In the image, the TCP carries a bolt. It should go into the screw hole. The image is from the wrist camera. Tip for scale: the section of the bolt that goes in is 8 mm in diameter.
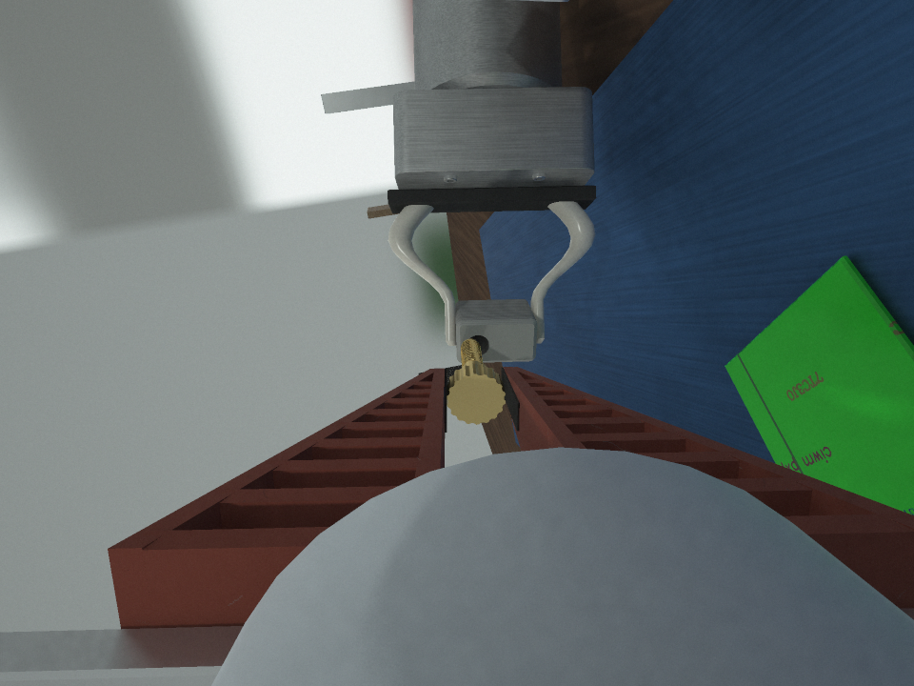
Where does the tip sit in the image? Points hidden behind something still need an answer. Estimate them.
(470, 347)
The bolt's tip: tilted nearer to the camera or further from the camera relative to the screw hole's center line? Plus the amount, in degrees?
0.0°
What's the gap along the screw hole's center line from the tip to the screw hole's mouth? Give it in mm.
0.9 mm
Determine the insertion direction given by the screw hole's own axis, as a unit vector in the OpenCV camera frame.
[-0.02, -0.42, 0.91]
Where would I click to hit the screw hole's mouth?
(477, 345)
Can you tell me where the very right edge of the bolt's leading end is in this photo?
(480, 346)
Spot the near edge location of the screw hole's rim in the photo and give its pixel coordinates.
(476, 335)
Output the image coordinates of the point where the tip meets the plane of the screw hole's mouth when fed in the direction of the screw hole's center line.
(470, 346)
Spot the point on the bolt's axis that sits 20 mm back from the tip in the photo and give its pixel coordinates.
(473, 370)
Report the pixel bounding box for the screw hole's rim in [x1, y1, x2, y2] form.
[466, 335, 489, 355]
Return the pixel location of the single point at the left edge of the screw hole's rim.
(466, 347)
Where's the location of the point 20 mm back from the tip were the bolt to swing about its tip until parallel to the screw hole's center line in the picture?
(473, 370)
